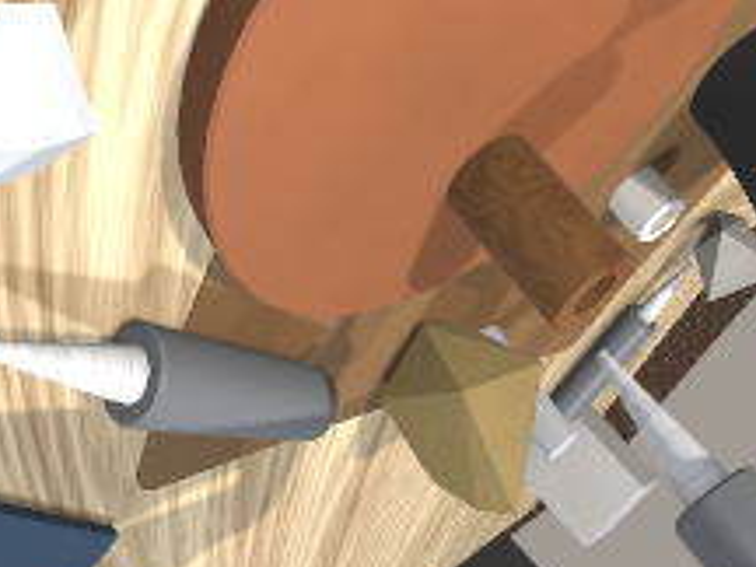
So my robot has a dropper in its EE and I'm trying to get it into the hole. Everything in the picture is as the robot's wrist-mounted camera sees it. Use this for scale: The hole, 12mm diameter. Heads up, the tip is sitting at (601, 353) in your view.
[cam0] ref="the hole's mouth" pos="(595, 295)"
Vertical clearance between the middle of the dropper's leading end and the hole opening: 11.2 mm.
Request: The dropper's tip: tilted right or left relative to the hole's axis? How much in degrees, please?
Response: Right, 4.8 degrees
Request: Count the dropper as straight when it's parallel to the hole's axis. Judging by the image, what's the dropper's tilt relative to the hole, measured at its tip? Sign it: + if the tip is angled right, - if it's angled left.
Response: 4.8°
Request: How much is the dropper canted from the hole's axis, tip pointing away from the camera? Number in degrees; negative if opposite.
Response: 9.2
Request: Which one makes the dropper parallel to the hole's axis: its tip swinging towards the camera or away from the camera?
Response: Towards
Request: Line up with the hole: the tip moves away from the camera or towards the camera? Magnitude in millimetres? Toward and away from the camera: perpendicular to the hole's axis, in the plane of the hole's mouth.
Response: Hard to tell from this view: somewhere between 6 mm towards and 6 mm away. A closer look or another angle would help.
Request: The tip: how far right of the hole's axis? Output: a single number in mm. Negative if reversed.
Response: -7
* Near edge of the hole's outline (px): (589, 288)
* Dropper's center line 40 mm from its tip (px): (722, 509)
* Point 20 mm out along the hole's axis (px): (657, 363)
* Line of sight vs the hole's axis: 73.4 degrees
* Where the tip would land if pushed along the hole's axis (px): (566, 314)
